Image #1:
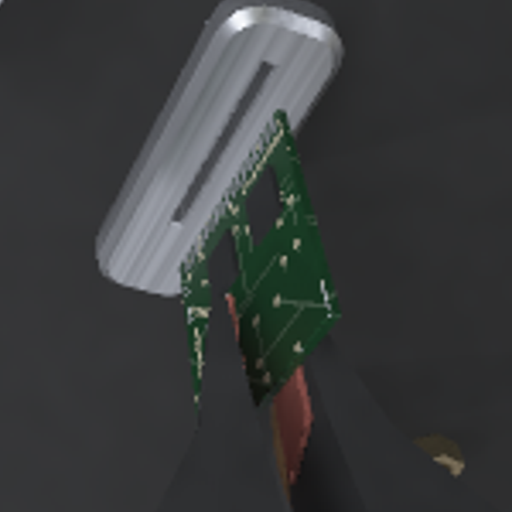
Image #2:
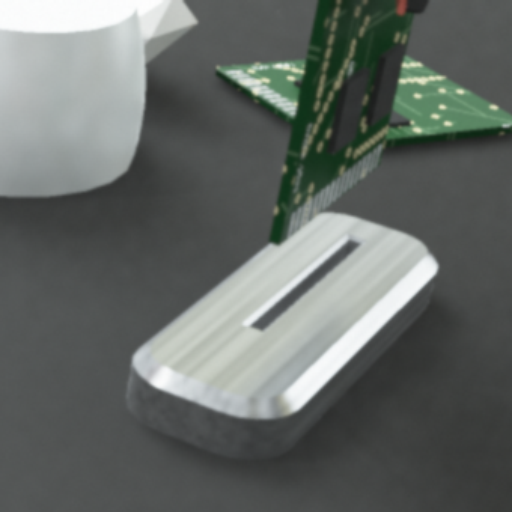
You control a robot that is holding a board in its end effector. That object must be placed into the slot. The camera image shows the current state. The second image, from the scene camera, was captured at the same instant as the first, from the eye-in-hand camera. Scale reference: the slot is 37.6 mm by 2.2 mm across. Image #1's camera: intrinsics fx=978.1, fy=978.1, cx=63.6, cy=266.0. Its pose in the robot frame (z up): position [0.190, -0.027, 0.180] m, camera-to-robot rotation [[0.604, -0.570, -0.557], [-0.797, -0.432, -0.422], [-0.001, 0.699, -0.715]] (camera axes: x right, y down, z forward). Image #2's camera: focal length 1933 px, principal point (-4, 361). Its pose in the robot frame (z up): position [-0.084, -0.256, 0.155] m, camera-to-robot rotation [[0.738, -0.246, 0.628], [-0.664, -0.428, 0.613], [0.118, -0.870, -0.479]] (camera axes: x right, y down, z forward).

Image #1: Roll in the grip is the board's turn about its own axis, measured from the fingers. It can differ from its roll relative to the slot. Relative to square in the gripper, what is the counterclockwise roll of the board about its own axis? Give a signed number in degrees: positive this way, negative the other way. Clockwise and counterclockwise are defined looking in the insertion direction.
-21
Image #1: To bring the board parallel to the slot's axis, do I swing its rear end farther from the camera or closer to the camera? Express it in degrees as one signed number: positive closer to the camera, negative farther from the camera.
0
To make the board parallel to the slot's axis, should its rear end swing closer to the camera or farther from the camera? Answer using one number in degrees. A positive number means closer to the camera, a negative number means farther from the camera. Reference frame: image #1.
0
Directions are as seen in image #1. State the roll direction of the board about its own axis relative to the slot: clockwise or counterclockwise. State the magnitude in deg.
0 degrees
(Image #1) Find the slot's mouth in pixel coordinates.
(219, 149)
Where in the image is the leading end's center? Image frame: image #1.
(228, 193)
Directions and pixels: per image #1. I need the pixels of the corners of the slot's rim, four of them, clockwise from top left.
(263, 63), (275, 66), (181, 225), (170, 222)
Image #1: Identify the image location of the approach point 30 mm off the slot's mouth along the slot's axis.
(241, 267)
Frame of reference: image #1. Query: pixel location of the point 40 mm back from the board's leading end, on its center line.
(262, 376)
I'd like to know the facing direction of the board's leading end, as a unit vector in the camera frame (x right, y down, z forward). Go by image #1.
[0.00, -0.70, 0.72]
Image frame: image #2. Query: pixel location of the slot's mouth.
(308, 280)
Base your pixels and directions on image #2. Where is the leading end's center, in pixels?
(326, 203)
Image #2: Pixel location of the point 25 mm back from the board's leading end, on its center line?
(364, 29)
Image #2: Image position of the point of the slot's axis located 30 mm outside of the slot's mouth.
(352, 79)
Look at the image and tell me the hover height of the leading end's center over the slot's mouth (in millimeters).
12 mm
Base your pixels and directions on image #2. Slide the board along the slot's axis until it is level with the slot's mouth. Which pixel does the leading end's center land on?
(309, 280)
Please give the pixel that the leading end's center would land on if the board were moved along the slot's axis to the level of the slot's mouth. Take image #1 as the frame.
(220, 150)
